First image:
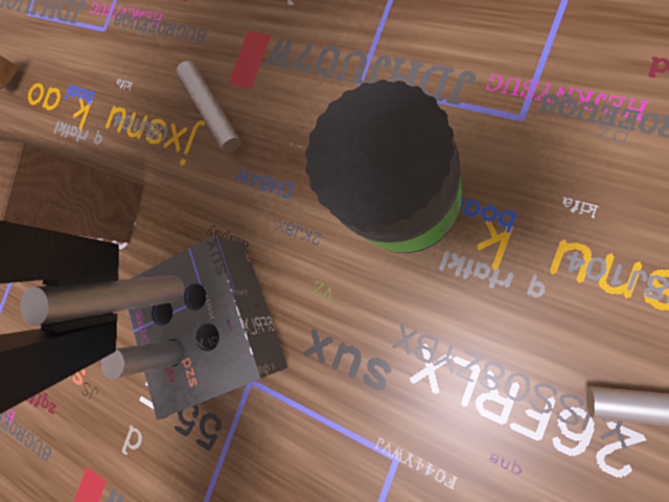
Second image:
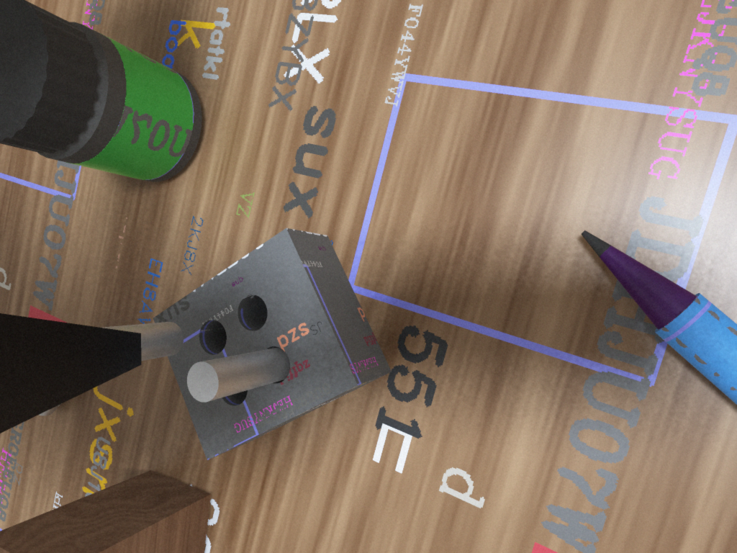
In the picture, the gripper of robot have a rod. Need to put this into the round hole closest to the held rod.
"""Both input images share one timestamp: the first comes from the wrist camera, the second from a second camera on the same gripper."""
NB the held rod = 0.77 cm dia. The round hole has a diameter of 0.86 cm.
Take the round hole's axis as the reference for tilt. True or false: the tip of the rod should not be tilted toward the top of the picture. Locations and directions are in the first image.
True

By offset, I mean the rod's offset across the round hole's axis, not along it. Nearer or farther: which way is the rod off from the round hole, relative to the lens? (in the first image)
Nearer

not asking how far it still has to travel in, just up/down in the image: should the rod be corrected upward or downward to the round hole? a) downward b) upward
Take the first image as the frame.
a

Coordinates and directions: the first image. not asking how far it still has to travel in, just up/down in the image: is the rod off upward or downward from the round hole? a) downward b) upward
b
